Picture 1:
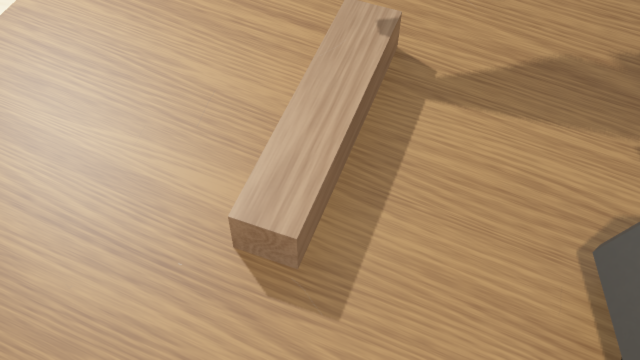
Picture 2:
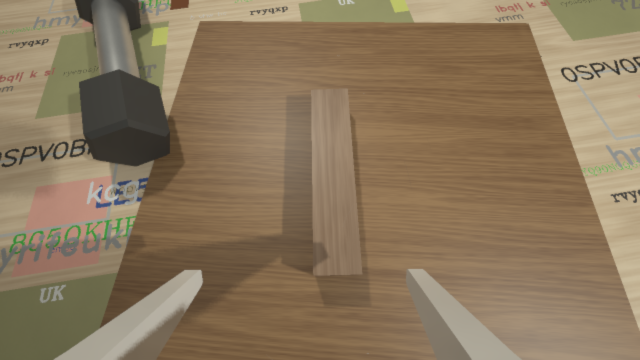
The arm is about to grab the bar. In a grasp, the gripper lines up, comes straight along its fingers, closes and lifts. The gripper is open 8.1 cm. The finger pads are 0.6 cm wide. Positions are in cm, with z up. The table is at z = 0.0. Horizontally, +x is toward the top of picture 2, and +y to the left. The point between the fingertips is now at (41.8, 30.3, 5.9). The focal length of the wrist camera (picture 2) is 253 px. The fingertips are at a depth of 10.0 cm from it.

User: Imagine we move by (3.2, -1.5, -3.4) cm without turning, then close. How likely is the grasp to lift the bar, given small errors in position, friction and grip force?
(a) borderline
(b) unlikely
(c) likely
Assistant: a
